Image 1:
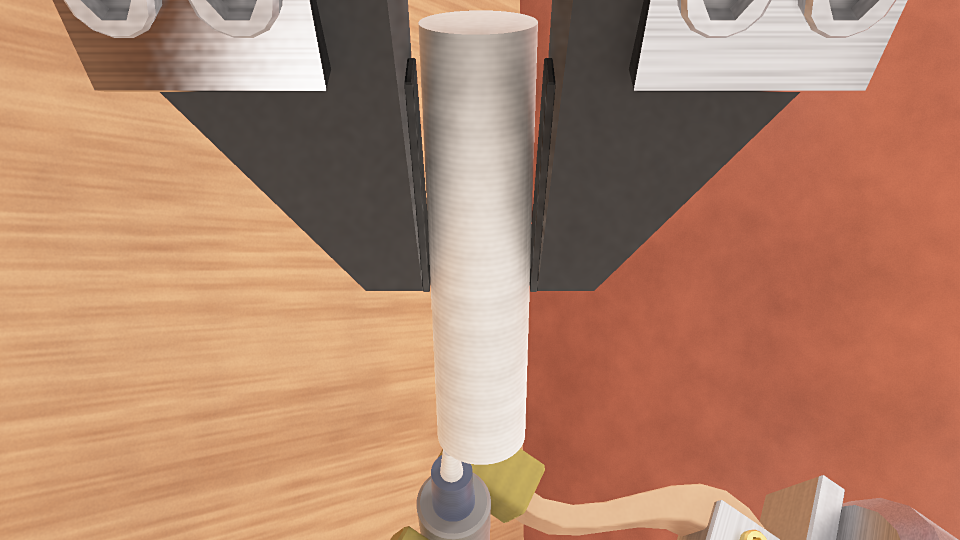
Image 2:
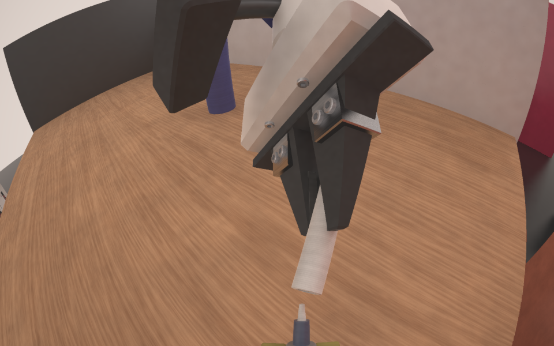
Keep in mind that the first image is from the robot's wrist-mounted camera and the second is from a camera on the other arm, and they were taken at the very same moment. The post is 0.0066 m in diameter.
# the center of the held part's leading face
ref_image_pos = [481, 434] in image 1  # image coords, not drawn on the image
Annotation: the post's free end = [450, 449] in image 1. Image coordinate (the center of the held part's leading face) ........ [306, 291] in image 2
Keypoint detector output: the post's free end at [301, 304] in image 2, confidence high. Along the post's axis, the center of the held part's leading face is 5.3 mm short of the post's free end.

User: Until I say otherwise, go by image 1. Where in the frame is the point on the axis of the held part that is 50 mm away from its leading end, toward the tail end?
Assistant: [478, 43]

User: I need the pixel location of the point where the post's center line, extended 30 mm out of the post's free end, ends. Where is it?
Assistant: [441, 314]

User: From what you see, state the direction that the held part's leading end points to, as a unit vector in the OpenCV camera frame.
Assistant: [0.01, 0.87, 0.50]

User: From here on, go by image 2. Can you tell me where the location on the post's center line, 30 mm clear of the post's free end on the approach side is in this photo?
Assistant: [301, 227]

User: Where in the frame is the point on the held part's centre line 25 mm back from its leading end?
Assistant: [323, 229]

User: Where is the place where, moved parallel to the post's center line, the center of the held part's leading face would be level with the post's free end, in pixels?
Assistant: [306, 305]

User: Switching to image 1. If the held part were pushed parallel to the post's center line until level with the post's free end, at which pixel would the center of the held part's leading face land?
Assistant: [481, 454]

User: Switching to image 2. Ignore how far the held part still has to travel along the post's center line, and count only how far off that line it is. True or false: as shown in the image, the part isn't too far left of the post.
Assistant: True

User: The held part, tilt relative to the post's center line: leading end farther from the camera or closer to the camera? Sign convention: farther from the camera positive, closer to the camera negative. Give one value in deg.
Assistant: -10

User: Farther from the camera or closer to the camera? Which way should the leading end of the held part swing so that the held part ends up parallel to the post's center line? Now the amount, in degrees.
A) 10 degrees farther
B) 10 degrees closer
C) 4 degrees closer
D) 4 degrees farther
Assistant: A

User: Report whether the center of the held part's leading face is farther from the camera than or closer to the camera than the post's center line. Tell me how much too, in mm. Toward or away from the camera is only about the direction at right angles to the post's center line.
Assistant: Closer, 4.0 mm

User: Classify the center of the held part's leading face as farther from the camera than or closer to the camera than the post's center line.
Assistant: Closer

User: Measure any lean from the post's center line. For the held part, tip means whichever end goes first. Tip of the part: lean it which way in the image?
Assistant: Right

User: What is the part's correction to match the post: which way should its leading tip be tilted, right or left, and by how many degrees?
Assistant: Right, 16 degrees
